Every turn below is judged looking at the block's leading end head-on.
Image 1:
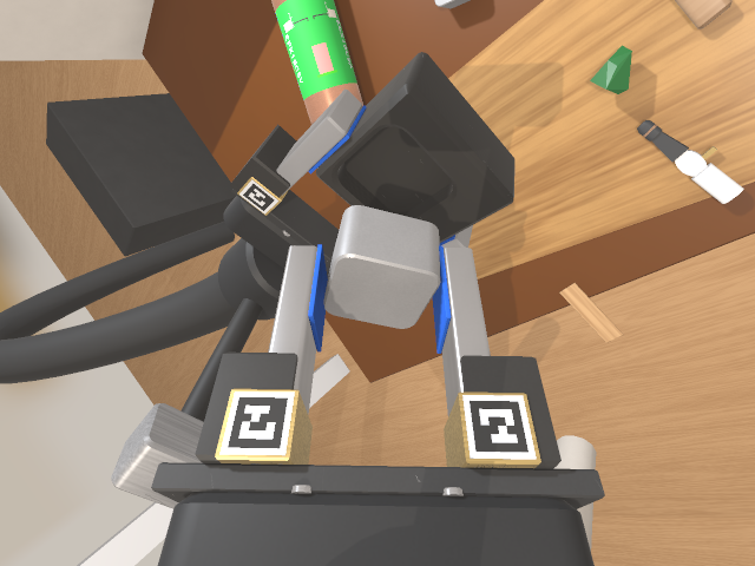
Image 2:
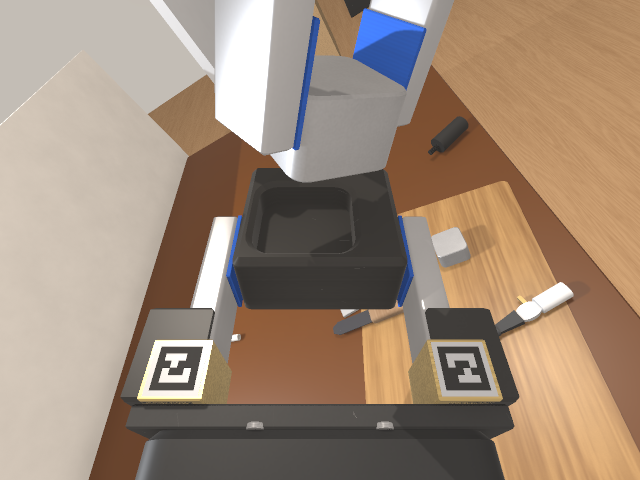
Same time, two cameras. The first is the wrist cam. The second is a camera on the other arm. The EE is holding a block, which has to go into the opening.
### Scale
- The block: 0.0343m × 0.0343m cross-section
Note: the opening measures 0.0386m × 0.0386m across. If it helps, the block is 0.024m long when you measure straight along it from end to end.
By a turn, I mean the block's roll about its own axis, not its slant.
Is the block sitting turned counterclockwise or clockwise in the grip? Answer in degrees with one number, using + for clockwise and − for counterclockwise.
-14

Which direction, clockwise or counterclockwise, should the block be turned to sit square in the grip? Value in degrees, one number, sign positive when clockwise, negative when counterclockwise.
+14
